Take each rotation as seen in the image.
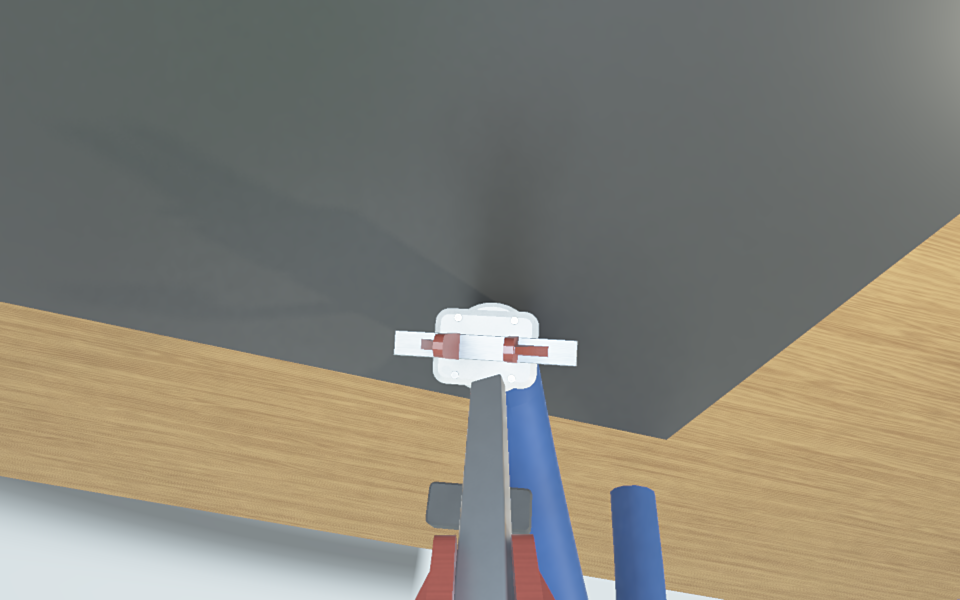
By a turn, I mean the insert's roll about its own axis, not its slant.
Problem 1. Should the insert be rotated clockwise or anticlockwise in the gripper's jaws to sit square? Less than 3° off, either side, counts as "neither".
Clockwise
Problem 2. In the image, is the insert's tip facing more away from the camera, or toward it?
Away
